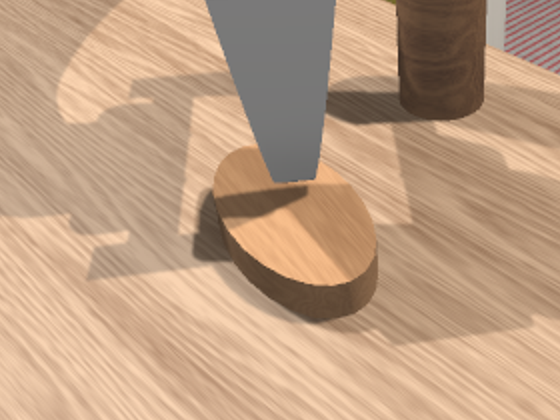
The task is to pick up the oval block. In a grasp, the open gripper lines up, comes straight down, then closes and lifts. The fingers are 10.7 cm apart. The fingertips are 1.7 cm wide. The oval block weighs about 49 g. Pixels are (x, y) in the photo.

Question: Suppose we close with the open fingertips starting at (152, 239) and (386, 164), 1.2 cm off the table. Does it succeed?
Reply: Yes
